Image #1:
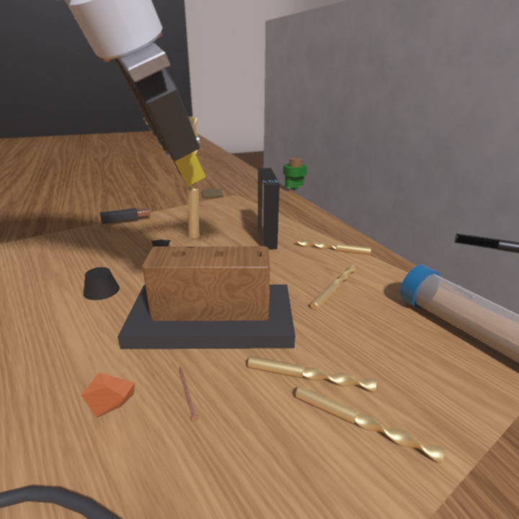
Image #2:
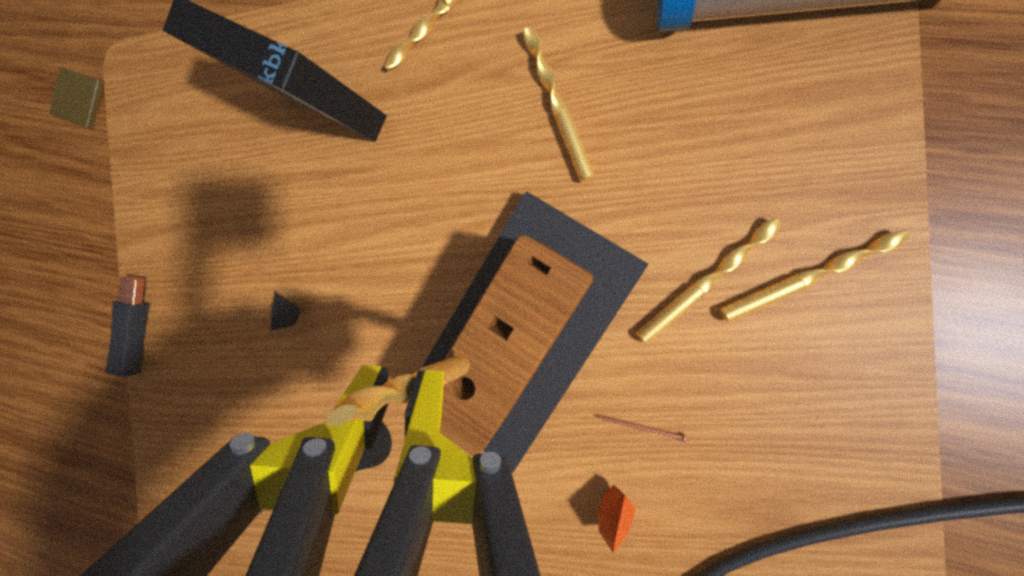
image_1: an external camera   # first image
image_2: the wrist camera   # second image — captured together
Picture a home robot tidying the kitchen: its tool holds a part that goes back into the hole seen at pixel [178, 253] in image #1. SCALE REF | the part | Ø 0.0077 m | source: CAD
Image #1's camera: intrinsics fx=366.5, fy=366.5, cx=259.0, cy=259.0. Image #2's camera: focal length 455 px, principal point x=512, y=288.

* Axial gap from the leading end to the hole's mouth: 11.4 mm
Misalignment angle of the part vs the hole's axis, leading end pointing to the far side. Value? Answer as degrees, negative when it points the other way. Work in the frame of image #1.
-1
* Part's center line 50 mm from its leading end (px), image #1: x=193, y=168
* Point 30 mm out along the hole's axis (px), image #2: x=437, y=409
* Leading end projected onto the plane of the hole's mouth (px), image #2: x=469, y=359
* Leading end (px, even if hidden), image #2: x=460, y=365
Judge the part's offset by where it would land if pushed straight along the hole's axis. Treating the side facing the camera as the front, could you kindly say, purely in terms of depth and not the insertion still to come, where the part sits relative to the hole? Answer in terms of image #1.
Behind it
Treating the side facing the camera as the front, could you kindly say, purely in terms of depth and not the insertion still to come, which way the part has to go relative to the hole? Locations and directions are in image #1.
Toward the front
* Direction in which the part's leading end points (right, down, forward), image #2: [0.19, 0.04, 0.98]
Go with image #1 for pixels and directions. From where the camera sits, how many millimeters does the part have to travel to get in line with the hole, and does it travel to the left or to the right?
12.1 mm, to the left
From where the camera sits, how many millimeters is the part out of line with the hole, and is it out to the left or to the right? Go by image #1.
12.1 mm, to the right
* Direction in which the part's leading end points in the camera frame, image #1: [-0.07, 0.90, 0.44]
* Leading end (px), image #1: x=193, y=237
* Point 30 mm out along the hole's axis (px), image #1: x=174, y=215
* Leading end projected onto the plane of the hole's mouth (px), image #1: x=194, y=251
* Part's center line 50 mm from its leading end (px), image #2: x=406, y=388
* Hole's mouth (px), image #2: x=463, y=388
